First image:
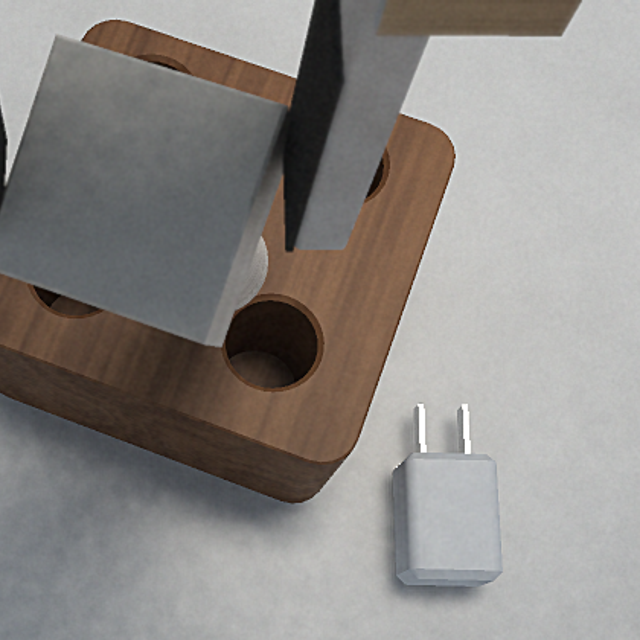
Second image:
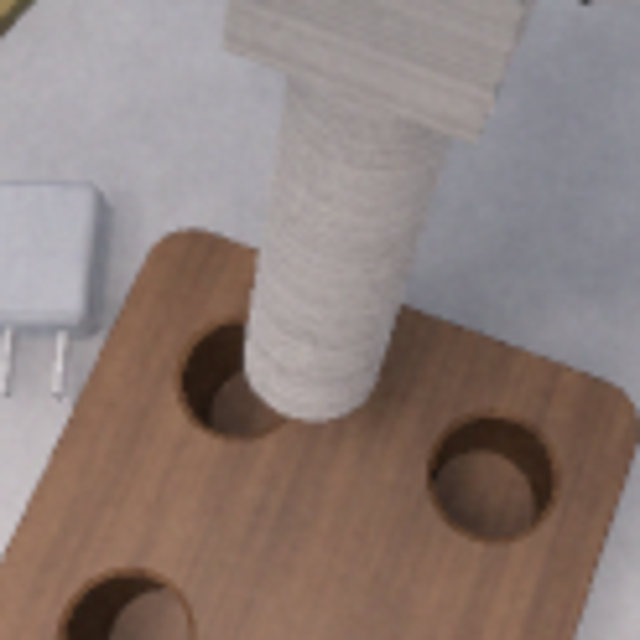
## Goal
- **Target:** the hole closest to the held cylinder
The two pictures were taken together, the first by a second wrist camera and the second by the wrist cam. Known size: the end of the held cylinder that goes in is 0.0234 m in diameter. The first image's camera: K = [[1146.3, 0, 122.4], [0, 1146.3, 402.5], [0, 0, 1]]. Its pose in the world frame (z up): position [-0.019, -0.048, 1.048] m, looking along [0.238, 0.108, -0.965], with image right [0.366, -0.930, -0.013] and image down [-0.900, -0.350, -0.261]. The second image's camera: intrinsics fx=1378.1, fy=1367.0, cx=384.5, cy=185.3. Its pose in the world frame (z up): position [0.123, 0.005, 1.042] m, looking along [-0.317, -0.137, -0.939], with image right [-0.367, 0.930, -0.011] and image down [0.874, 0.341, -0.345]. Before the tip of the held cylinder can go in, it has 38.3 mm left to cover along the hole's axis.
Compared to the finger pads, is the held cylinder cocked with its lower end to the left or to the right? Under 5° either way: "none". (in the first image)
right
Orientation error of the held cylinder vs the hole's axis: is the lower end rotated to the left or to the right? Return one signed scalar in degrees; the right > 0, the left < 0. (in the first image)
5
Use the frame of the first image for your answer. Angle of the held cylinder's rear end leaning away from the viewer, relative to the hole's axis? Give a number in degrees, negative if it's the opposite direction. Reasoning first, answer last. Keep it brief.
Lower end at [216, 263]
50 mm back along its center line: [189, 239]
If it were straight, that would be at [234, 159]
The difference has a component of 81.2 px toward the viewer
At about 5.03 px/mm, that's 81.2 / 5.03 = 16.1 mm
Its rear end leans asin(16.1 / 50) = 19° that way, so its lower end points away from the viewer
=> -19
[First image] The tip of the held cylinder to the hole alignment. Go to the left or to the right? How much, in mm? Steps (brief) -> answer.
Lower end at [216, 263], hole at [272, 342]
Gap along the axis ≈ 38.3 mm
Pushed straight in, it lands at [206, 319]
Its miss has a component of 69.1 px to the left
Scale that way ≈ 3.9 px/mm
Offset = 69.1 / 3.9 = 17.7 mm
=> right, 17.7 mm
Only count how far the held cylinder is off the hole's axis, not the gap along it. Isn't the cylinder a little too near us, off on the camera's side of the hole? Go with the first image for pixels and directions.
No
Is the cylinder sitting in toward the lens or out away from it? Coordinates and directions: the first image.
out
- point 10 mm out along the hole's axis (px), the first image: [276, 329]
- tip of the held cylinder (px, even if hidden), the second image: [310, 365]
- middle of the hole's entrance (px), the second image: [240, 376]
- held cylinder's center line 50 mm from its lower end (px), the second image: [349, 196]
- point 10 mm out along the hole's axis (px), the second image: [234, 365]
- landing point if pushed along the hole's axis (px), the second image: [322, 407]
